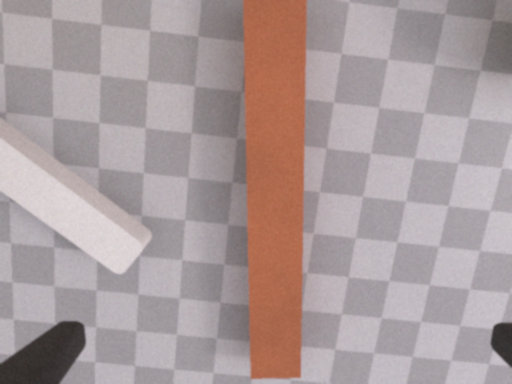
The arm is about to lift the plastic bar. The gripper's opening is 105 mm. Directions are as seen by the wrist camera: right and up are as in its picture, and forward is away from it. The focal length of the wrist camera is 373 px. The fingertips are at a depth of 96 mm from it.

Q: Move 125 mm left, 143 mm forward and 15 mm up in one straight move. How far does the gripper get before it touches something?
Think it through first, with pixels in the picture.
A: Path of the gripper's tip: (289, 334) to (75, 225)
Height above the table: 134 mm to -10 mm
After 178 mm, a finger hits the table at (166, 224).
Answer: About 178 mm

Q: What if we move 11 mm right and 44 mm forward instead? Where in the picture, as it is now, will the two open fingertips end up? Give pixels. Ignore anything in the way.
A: (169, 289) and (448, 290)

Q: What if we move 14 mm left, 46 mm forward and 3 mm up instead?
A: (105, 279) and (379, 280)

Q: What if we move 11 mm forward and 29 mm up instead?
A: (103, 218) and (467, 220)
